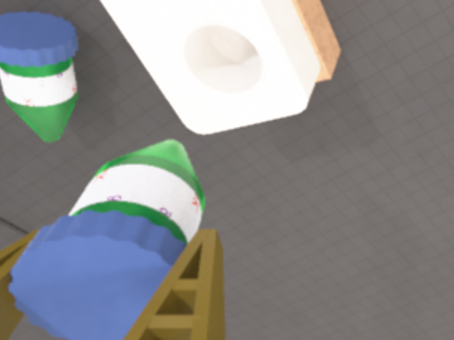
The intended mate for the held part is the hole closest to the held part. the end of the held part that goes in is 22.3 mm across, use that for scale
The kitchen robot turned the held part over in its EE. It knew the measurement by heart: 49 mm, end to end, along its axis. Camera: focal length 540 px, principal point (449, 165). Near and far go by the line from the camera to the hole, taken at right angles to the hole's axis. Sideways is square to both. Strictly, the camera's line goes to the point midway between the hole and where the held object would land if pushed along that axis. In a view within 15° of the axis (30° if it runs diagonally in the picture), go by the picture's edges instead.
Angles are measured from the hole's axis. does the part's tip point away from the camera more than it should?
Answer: yes

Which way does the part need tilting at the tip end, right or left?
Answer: Right

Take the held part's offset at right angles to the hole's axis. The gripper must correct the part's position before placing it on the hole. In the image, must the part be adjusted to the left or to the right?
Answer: To the left
